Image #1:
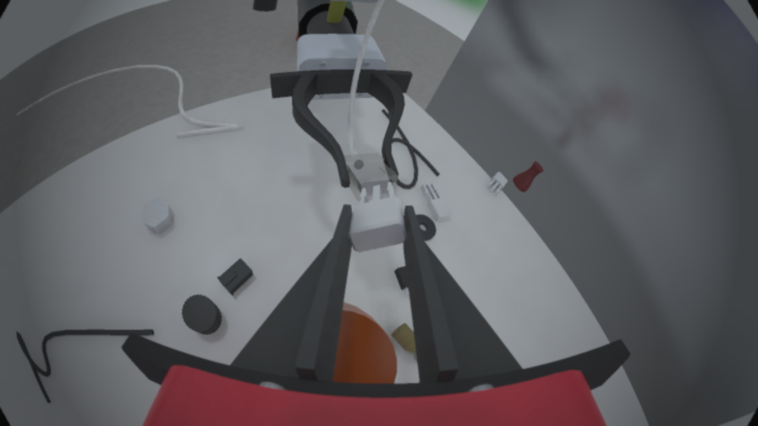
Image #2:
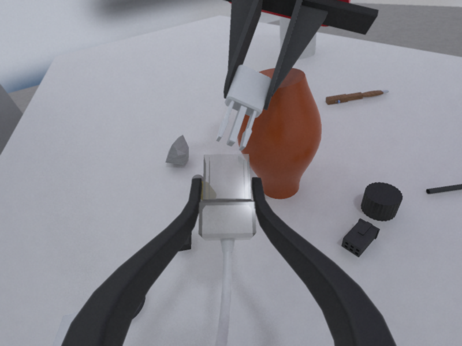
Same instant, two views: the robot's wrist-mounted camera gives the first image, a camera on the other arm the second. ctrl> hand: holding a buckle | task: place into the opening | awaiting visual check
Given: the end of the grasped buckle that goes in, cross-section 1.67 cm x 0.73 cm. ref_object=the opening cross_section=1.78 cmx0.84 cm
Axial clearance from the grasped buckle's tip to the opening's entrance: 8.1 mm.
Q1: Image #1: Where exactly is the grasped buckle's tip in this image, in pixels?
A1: (378,191)
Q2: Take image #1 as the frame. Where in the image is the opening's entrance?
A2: (377,188)
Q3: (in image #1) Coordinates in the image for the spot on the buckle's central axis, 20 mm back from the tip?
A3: (378,208)
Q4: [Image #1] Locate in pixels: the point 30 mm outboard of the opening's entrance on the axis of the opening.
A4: (398,214)
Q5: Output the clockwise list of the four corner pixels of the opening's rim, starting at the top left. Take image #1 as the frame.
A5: (361,182), (393,179), (392,193), (361,196)
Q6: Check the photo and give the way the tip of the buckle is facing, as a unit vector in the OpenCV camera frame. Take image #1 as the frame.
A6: [0.00, -0.44, 0.90]
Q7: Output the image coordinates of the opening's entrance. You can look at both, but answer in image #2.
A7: (226,159)
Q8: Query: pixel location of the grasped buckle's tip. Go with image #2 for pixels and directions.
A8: (230,143)
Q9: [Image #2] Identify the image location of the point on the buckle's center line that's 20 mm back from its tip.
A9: (241,112)
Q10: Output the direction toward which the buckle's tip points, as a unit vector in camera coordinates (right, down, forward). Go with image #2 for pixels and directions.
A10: [-0.30, 0.91, -0.27]
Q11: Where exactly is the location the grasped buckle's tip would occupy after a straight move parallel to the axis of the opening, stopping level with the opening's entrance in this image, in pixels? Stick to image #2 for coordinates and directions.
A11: (230,157)
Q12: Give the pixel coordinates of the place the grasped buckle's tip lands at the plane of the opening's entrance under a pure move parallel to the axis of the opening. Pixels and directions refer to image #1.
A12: (373,185)
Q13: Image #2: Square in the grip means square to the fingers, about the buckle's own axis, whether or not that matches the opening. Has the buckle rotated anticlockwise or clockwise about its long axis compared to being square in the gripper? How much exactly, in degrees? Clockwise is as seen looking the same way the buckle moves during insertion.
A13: Anticlockwise, 15°
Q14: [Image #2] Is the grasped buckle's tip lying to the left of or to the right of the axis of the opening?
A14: Right
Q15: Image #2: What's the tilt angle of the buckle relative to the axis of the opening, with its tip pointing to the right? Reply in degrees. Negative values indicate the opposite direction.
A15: -19
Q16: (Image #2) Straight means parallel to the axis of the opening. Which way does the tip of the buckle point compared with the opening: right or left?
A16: Left
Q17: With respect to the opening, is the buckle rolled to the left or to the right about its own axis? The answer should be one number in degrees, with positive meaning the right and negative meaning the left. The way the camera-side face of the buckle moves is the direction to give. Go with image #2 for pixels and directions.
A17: 15
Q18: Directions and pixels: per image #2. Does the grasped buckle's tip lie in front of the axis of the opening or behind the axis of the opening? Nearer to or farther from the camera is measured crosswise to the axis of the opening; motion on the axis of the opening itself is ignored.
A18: In front
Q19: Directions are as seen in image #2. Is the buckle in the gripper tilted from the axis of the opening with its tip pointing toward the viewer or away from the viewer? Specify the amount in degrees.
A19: Away, 3°
